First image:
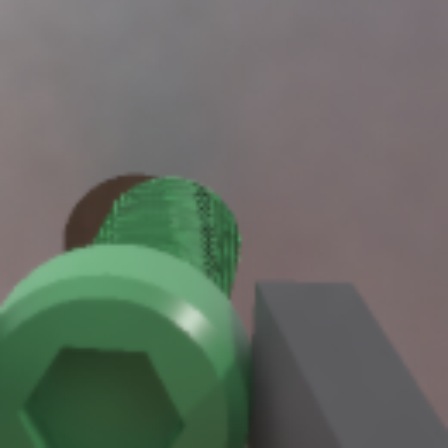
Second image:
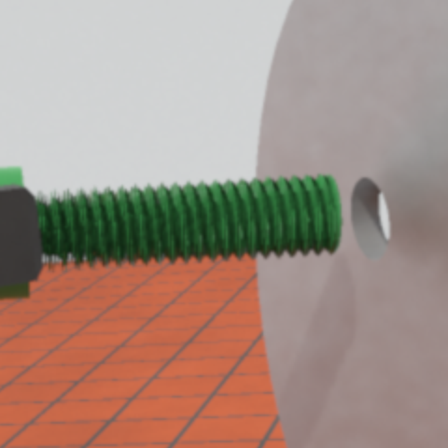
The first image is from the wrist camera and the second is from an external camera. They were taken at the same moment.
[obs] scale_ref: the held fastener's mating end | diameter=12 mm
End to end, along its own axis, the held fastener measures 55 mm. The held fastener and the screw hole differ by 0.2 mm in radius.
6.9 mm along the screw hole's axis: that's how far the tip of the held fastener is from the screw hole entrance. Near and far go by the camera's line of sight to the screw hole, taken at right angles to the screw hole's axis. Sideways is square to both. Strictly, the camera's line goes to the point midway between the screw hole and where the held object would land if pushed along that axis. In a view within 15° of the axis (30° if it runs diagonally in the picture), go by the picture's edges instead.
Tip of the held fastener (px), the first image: (171,243)
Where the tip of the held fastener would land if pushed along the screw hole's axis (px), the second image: (375,207)
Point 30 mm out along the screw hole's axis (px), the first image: (174,349)

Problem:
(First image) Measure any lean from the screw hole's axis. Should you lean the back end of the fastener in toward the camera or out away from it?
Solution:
away

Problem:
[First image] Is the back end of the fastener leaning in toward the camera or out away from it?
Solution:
toward

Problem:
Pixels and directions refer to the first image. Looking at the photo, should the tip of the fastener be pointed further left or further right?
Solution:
It should be pointed further left.

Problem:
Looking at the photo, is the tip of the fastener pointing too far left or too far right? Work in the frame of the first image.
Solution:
It's pointing too far right.
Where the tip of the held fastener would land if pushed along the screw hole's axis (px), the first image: (161,221)

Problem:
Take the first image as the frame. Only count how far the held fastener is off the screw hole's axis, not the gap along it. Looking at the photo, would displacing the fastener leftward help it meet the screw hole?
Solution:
Yes

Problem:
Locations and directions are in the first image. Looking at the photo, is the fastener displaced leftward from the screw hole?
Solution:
No
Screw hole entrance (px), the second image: (369,219)
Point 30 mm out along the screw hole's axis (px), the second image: (178,248)
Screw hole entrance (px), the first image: (133,242)
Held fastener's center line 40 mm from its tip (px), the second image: (55,230)
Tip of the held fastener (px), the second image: (332,214)
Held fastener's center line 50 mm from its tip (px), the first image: (109,399)

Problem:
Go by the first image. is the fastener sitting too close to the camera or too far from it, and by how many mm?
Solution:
too close to the camera, 0.8 mm

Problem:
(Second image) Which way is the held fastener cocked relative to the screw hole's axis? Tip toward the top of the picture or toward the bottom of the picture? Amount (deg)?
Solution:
Down, 5.2 degrees

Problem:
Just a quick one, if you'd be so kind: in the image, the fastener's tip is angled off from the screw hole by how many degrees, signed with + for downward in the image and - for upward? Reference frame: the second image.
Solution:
+5.2°

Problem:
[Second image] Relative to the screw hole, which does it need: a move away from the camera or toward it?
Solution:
away

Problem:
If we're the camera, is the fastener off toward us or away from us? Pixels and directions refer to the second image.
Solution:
toward us
